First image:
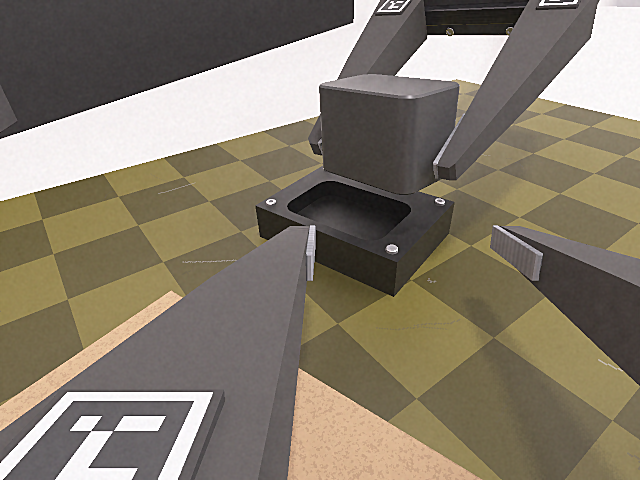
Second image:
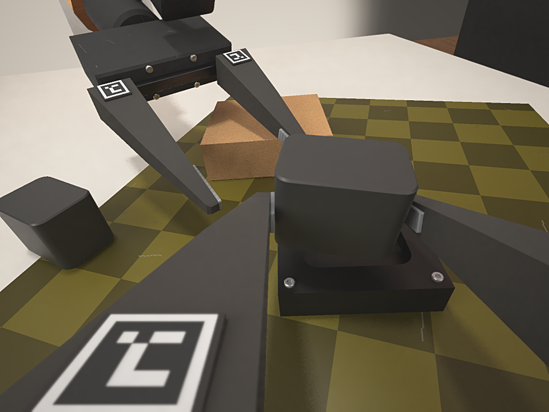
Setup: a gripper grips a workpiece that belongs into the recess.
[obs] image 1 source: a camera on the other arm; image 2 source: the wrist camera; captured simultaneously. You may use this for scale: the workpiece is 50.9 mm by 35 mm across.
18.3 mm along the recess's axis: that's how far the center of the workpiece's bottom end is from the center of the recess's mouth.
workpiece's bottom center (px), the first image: (384, 171)
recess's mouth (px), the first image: (348, 207)
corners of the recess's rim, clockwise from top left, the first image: (280, 207), (326, 178), (417, 206), (376, 244)
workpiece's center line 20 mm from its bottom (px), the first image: (385, 126)
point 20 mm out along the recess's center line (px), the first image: (348, 168)
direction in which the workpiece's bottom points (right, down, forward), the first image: [0.05, 0.86, 0.51]
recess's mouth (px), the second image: (352, 238)
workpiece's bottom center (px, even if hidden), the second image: (332, 226)
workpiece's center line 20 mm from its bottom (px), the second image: (338, 193)
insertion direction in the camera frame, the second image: [0.07, 0.78, 0.62]
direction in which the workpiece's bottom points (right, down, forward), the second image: [0.00, 0.74, 0.67]
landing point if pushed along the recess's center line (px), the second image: (330, 252)
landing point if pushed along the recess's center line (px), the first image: (381, 206)
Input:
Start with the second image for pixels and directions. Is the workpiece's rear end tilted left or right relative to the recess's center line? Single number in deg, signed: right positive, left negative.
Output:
5
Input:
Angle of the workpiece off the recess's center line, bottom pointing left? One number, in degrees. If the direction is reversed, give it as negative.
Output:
5
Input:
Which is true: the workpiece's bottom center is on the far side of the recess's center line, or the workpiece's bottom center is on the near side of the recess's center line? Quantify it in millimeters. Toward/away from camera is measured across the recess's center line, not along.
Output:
near side, 12.3 mm
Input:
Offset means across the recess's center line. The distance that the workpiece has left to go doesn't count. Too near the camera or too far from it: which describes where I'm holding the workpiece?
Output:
Too near the camera.
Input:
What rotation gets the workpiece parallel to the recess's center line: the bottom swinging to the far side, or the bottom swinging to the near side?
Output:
near side
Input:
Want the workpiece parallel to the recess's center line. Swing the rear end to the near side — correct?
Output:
no
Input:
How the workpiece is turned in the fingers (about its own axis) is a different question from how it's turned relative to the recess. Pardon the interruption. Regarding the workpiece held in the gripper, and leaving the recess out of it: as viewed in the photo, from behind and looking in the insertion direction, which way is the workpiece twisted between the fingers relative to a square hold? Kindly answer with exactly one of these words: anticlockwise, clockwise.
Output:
clockwise
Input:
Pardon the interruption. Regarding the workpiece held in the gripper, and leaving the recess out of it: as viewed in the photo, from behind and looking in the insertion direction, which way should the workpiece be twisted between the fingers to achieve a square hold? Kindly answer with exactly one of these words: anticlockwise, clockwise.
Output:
anticlockwise
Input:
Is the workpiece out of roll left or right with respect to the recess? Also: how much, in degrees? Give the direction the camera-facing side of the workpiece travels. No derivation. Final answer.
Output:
left, 10 degrees
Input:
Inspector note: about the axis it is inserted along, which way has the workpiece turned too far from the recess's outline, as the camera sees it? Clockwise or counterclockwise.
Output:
clockwise
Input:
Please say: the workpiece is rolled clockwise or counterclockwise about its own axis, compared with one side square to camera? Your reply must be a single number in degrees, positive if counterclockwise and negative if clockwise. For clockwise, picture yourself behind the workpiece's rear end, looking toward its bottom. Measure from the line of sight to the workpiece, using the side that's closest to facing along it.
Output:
6
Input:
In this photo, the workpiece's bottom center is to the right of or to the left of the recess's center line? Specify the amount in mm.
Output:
left, 10.2 mm
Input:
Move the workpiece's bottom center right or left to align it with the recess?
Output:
right
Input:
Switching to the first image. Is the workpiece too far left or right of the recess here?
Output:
right
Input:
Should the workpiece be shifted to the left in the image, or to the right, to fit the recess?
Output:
It should be shifted to the left.
